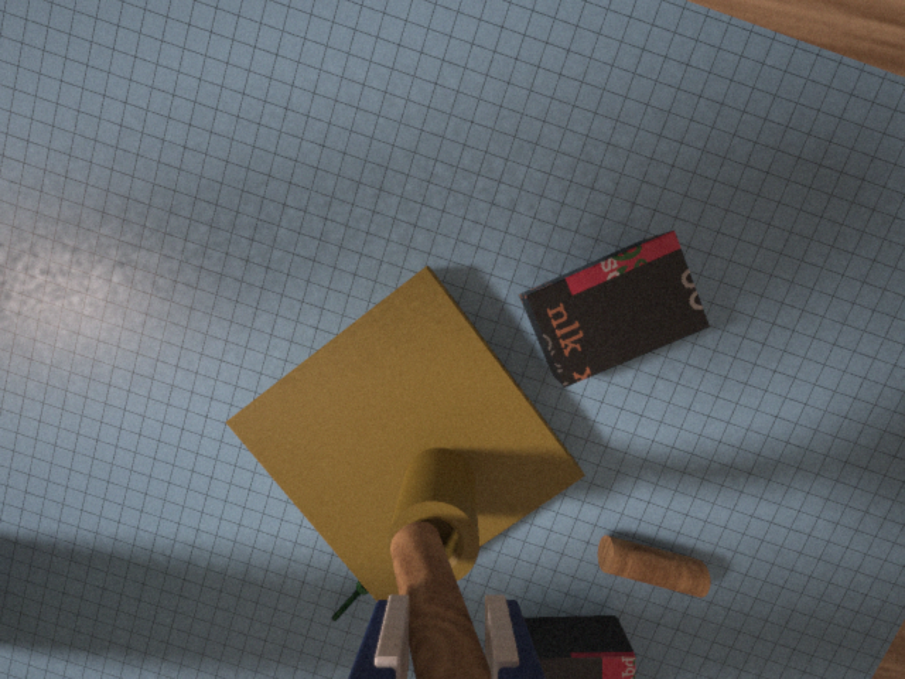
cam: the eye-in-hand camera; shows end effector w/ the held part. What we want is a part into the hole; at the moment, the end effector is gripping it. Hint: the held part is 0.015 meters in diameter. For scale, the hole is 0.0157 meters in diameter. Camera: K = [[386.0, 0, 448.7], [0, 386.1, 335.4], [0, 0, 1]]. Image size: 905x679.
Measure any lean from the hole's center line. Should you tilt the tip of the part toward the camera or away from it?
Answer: away
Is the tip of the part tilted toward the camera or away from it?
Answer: toward
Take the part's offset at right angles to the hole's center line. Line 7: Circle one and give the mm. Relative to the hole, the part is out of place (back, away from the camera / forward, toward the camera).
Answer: Forward, toward the camera, 2.2 mm
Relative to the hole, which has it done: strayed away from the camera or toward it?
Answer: toward
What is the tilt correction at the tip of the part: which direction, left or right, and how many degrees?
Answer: Right, 18.6°
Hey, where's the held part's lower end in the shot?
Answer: [415, 543]
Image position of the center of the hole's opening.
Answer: [433, 544]
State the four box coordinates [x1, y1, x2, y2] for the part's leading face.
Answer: [390, 521, 439, 565]
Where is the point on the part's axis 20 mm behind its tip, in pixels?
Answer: [431, 600]
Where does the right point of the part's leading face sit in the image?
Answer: [439, 541]
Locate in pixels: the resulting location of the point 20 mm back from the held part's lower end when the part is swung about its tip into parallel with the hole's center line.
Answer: [406, 596]
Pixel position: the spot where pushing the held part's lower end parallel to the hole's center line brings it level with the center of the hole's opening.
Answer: [416, 535]
